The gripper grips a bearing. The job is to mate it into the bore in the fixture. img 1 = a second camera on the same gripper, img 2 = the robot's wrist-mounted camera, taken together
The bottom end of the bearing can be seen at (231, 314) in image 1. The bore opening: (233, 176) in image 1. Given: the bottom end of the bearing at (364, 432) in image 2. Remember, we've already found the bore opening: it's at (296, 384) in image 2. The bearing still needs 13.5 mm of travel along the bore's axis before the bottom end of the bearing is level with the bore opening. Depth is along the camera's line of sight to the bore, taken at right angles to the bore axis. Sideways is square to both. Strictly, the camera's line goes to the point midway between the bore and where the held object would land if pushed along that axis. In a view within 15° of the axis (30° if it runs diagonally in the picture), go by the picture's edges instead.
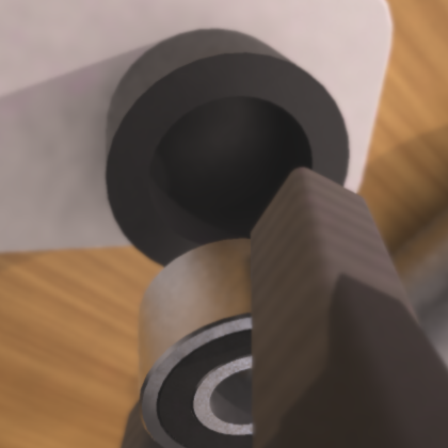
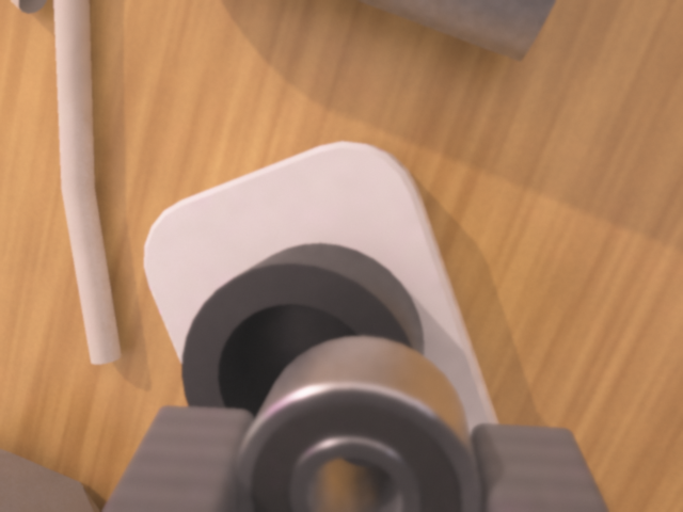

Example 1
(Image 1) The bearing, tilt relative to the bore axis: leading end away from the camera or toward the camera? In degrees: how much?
Toward, 1°

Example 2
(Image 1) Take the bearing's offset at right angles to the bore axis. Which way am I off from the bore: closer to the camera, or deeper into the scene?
Deeper into the scene.

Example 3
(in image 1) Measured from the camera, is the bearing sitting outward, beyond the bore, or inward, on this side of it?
Outward

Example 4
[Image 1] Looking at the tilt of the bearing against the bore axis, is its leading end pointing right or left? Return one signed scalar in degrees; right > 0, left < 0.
3
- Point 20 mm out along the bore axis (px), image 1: (282, 271)
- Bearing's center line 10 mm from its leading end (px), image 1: (249, 390)
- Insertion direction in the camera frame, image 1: [-0.20, -0.40, 0.89]
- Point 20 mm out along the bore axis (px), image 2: (242, 470)
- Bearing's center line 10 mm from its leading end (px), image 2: (354, 494)
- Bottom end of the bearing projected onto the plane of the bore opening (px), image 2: (378, 379)
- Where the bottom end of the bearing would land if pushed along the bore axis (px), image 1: (209, 246)
